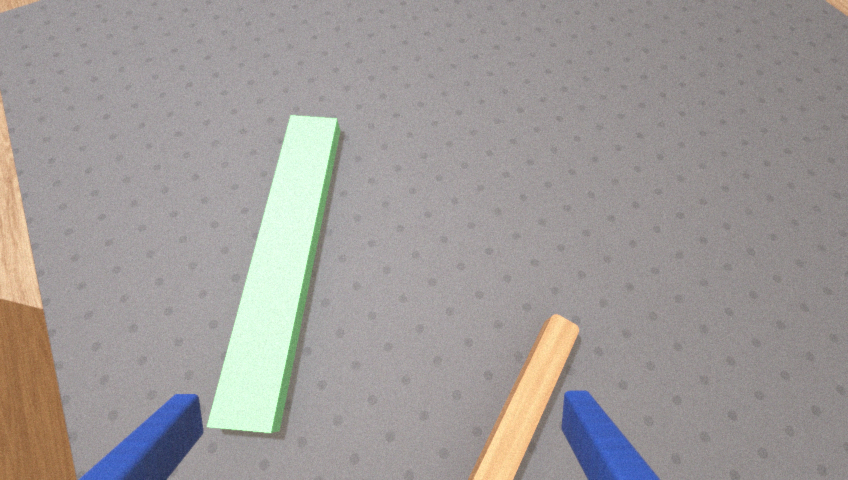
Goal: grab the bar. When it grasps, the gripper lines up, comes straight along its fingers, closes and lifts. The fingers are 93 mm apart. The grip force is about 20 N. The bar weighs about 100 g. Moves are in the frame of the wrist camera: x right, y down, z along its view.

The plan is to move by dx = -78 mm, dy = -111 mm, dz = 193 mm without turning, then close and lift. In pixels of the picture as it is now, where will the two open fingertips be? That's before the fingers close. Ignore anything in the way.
(244, 152) and (368, 151)

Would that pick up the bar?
Yes

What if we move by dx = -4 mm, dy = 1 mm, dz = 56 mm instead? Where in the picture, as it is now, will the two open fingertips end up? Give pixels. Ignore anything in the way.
(270, 355) and (502, 353)

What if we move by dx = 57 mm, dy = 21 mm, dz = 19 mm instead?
(424, 454) and (726, 451)

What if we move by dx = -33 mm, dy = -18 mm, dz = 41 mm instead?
(174, 314) and (431, 313)

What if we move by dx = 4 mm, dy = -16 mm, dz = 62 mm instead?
(296, 308) and (519, 307)

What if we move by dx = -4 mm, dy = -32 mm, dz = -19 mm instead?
(131, 301) and (578, 298)

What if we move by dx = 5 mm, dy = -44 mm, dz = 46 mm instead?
(284, 241) and (533, 240)

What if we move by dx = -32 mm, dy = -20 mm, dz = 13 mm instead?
(116, 326) and (436, 324)
